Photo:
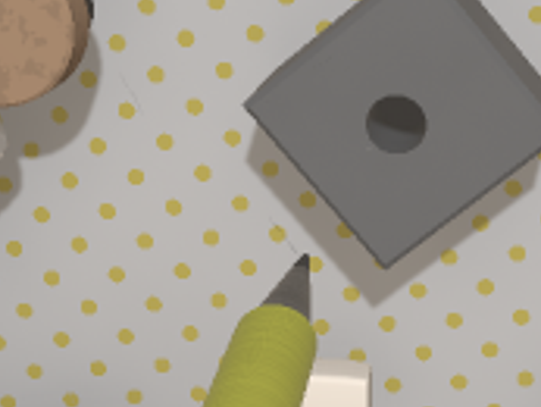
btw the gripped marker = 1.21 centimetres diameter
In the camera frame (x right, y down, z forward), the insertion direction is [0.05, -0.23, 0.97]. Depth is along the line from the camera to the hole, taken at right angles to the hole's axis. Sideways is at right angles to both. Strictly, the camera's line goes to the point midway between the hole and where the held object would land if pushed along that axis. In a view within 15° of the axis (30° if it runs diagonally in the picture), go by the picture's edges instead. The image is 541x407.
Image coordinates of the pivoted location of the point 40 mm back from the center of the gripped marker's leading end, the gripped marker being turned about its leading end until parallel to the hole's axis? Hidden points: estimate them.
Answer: (255, 365)

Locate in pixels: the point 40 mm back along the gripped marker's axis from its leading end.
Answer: (260, 385)

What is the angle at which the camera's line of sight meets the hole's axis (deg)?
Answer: 15.6°

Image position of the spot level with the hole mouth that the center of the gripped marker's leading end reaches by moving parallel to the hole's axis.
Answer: (360, 136)

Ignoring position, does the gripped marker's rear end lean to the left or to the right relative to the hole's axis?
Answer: Right

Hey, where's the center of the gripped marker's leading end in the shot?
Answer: (305, 256)

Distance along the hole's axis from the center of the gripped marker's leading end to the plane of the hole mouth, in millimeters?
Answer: Hard to tell from this far: probably 55 to 83 mm. A closer look would settle it.

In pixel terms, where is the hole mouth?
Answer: (396, 124)

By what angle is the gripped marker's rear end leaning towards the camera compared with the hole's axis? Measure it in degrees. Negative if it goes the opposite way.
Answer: -3.6

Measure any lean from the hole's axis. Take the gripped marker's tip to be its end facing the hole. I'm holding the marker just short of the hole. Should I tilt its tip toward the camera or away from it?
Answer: Away from the camera.

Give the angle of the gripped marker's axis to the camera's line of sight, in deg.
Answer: 26.8°

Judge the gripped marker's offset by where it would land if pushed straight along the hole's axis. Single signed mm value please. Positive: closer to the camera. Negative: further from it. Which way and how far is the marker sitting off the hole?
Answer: -5.8

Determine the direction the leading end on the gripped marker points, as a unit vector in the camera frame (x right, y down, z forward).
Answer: [0.04, -0.30, 0.95]
